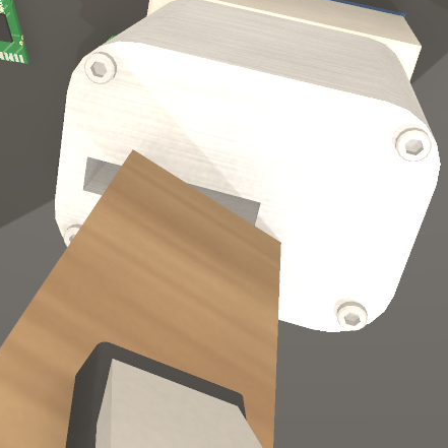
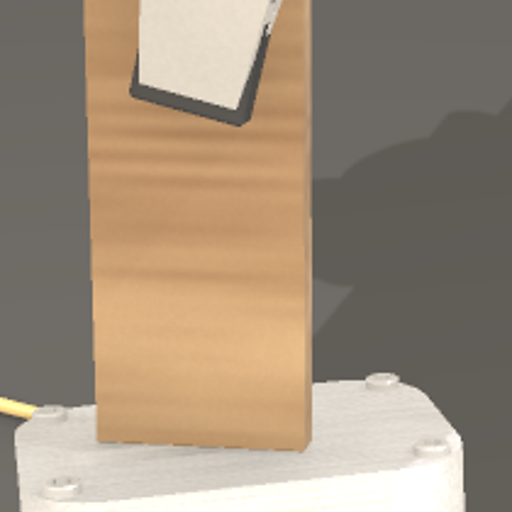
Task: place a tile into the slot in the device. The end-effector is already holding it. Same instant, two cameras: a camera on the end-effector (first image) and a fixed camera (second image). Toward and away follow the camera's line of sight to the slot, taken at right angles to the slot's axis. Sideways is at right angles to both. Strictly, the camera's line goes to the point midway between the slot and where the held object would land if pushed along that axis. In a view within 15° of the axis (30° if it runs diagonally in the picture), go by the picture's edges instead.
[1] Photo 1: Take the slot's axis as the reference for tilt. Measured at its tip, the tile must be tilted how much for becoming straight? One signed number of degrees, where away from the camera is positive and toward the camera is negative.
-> -2°
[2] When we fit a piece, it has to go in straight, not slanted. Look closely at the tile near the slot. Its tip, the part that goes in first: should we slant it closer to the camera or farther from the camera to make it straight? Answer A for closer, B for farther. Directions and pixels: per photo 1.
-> A
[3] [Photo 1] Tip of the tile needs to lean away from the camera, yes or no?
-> No
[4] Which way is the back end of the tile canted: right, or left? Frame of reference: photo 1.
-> It's canted right.
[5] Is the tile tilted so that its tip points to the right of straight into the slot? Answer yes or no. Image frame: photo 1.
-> no
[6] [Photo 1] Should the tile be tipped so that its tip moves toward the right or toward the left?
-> Its tip should move toward the right.
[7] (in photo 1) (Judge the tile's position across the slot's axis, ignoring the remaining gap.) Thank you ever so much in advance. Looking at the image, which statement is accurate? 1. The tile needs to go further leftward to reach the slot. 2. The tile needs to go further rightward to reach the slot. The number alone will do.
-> 1
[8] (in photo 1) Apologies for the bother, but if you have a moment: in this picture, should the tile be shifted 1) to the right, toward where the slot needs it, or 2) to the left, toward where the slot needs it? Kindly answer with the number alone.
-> 2
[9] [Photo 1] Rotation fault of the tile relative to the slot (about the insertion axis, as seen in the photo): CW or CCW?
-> CW
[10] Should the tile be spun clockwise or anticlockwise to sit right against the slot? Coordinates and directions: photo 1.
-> anticlockwise
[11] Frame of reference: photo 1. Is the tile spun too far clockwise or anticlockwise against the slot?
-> clockwise
